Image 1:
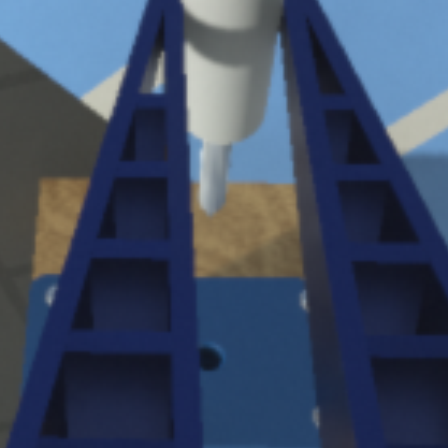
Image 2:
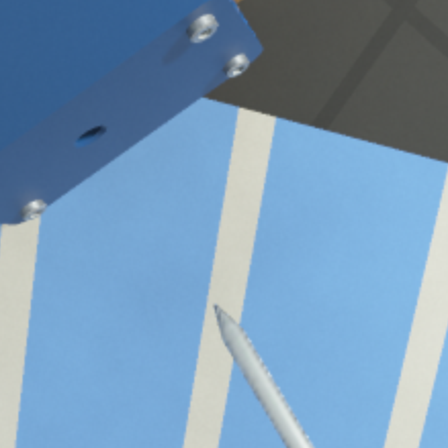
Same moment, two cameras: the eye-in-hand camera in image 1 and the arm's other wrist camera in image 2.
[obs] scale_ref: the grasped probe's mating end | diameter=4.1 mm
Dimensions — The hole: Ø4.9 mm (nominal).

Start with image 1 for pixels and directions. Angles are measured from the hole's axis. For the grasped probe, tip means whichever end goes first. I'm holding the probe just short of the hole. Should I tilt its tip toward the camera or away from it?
Toward the camera.
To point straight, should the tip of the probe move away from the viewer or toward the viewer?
toward
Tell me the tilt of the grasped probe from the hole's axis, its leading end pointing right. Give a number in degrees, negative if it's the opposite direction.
-1
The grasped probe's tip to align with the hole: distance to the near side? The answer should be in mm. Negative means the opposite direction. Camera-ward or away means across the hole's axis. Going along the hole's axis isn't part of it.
2.1
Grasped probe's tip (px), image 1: (210, 215)
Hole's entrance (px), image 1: (207, 356)
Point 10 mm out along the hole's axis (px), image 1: (210, 317)
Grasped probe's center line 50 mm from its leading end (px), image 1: (227, 45)
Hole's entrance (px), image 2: (90, 136)
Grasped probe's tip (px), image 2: (214, 304)
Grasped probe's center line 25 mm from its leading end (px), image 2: (287, 426)
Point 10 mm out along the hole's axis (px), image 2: (129, 192)
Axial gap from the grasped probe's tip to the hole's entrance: 31.7 mm
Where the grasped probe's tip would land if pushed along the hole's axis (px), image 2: (99, 135)
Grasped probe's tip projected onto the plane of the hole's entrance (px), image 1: (202, 345)
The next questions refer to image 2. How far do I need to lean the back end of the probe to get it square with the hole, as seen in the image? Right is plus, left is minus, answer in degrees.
4°
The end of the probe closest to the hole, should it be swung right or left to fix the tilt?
It should be swung left.
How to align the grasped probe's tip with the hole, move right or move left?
Left
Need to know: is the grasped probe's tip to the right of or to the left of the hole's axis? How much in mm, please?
Right, 1.2 mm
